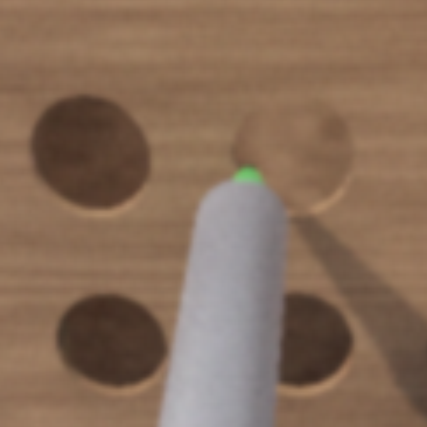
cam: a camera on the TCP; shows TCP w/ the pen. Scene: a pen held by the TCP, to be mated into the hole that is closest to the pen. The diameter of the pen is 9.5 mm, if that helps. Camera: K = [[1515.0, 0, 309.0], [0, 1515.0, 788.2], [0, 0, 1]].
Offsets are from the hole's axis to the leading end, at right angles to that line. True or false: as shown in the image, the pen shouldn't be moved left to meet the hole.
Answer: True
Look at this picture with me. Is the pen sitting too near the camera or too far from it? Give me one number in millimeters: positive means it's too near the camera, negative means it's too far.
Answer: -1.1 mm
